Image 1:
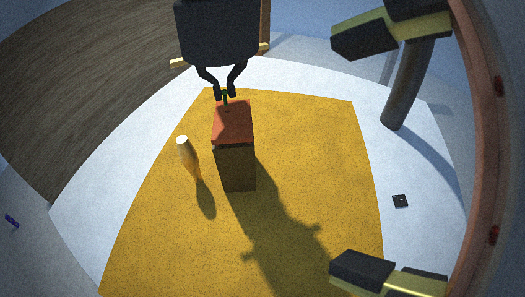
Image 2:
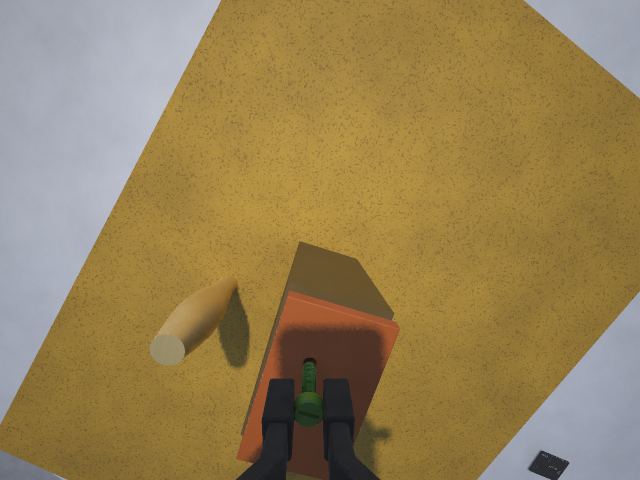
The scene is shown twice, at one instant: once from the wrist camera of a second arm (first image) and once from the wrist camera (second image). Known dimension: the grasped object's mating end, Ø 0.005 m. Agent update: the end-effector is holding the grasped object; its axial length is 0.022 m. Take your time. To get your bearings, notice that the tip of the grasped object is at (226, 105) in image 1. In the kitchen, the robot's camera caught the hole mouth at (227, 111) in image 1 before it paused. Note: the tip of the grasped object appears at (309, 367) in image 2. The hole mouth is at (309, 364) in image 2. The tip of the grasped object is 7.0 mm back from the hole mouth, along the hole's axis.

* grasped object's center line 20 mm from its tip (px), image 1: (224, 92)
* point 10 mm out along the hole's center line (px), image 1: (226, 104)
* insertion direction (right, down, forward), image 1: [0.00, 0.67, 0.74]
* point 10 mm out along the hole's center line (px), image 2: (309, 381)
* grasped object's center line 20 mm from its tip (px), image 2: (308, 408)
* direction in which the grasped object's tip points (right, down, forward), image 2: [-0.03, -0.17, 0.98]
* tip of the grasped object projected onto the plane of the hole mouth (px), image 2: (309, 356)
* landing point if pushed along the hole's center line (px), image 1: (226, 109)
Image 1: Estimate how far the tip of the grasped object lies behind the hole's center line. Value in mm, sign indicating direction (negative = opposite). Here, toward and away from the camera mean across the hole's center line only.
4
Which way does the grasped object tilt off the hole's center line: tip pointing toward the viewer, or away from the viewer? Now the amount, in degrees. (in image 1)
0°
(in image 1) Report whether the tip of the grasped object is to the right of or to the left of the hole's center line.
left
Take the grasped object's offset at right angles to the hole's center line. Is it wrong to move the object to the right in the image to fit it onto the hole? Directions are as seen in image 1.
No
